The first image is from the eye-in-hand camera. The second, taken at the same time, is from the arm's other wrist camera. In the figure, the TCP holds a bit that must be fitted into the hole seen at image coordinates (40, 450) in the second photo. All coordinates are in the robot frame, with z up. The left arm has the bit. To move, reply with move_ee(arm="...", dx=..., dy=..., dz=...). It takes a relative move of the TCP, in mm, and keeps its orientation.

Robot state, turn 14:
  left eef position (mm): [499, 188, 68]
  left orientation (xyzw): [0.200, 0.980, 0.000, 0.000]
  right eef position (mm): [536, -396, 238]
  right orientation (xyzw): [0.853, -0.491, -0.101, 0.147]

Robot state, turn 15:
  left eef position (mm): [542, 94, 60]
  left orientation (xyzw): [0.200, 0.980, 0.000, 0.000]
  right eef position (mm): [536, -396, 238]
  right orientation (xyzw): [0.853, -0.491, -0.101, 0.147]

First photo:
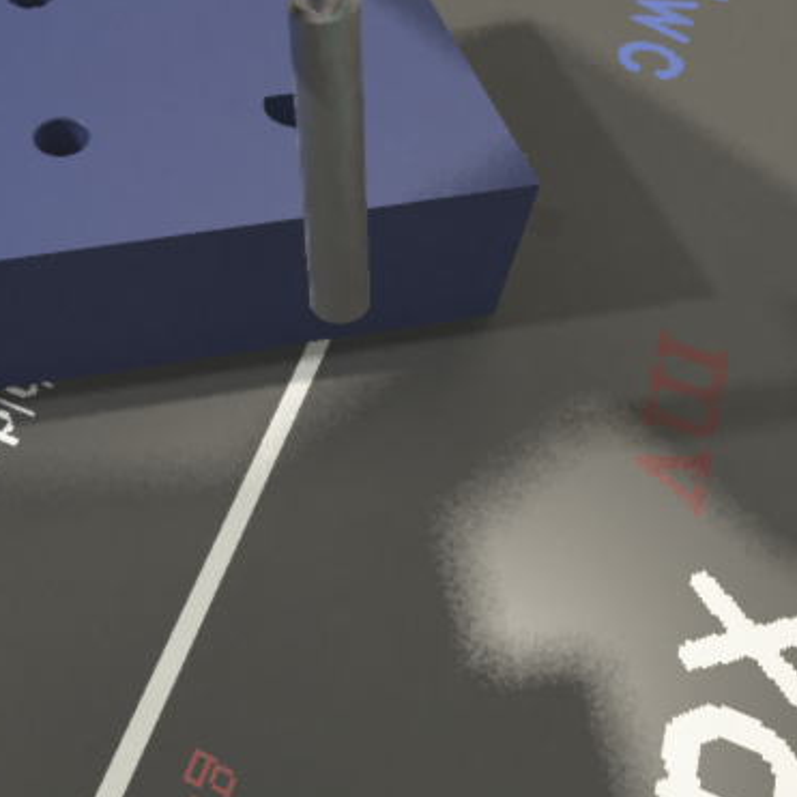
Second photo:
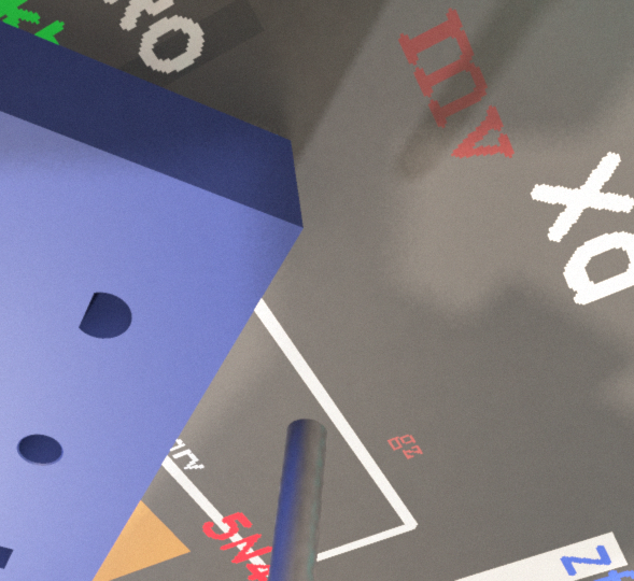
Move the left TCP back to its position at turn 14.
move_ee(arm="left", dx=-43, dy=94, dz=8)
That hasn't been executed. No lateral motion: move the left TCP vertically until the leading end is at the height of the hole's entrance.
move_ee(arm="left", dx=0, dy=0, dz=-3)
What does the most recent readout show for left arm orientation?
[0.200, 0.980, 0.000, 0.000]
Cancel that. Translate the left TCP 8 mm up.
move_ee(arm="left", dx=0, dy=0, dz=8)
